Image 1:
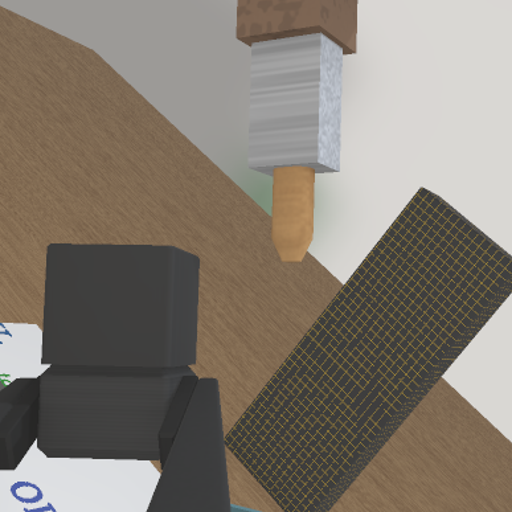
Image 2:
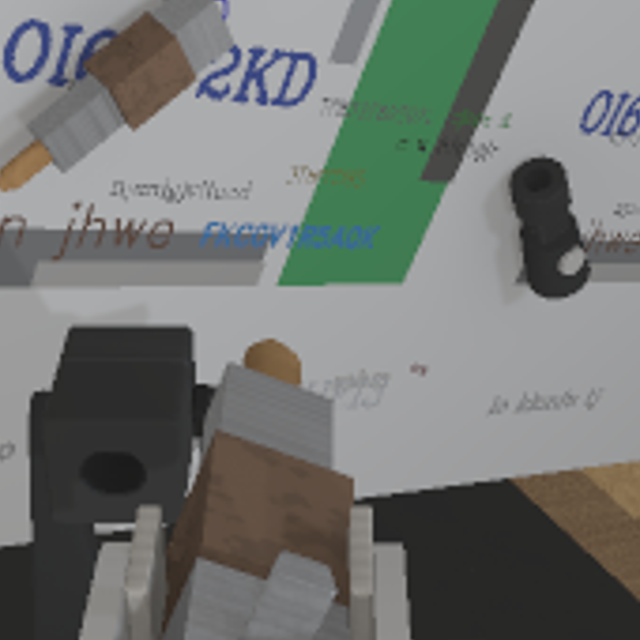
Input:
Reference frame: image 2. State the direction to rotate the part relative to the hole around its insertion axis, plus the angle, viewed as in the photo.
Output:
counterclockwise, 22°
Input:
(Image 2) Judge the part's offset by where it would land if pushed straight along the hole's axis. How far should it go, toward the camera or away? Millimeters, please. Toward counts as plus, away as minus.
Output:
-23 mm
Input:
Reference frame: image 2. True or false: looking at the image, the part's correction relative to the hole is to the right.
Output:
False
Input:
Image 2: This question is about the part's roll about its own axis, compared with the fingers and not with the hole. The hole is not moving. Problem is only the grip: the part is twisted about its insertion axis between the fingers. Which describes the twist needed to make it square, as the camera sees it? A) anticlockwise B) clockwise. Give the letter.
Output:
A
